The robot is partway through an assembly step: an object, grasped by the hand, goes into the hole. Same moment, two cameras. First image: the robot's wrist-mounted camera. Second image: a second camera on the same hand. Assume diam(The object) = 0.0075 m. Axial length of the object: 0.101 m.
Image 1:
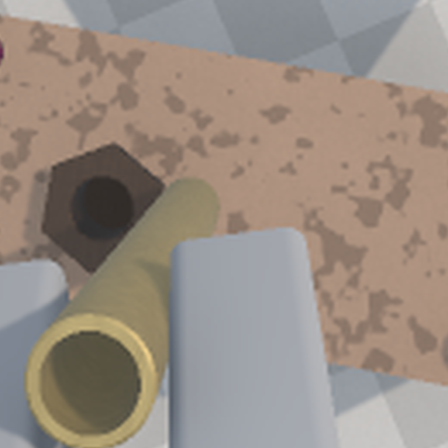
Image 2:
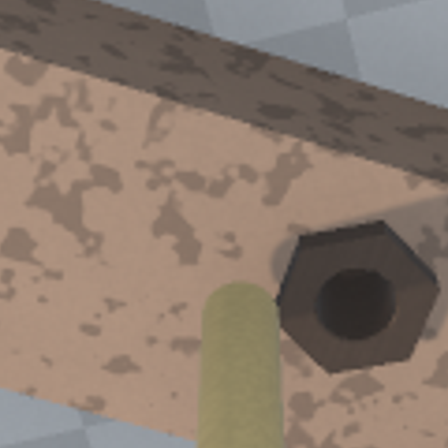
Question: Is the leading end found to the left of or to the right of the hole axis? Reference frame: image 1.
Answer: Right

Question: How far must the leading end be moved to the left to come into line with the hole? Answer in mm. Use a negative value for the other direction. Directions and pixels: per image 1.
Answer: 11.6

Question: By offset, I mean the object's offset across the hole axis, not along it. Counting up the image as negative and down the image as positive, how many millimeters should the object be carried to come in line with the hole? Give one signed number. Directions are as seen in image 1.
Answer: +0.7 mm

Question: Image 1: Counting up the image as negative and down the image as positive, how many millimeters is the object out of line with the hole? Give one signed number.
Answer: -0.7 mm
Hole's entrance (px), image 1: (101, 208)
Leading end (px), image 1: (190, 207)
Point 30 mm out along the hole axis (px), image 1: (69, 235)
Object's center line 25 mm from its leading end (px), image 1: (177, 229)
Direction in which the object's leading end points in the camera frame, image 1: [0.10, 0.10, 0.99]
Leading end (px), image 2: (240, 315)
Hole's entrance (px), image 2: (356, 305)
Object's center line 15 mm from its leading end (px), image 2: (240, 399)
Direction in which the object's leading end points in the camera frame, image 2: [0.00, -0.41, 0.91]
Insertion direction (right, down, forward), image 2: [0.00, -0.41, 0.91]
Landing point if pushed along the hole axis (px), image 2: (240, 297)
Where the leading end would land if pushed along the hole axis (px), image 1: (191, 204)
